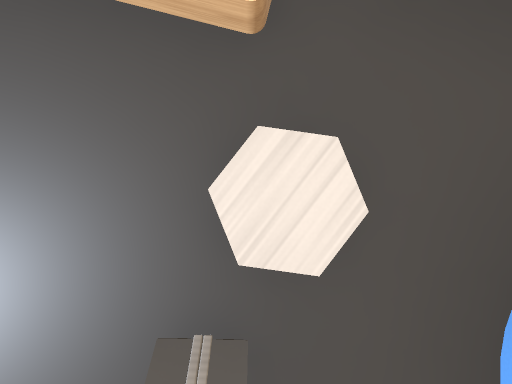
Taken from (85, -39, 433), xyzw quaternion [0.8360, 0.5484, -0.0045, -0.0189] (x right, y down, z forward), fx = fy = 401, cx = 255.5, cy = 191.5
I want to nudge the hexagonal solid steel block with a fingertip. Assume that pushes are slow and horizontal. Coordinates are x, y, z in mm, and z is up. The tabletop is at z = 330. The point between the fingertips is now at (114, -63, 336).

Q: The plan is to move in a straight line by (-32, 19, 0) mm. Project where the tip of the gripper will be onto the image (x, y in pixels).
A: (226, 203)

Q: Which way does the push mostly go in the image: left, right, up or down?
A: up

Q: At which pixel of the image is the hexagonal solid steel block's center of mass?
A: (285, 201)

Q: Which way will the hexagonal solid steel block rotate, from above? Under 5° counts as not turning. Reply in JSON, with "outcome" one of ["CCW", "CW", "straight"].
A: {"outcome": "CW"}

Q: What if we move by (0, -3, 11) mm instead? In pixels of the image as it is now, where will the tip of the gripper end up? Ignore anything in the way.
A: (187, 382)

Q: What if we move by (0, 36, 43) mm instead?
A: (418, 370)
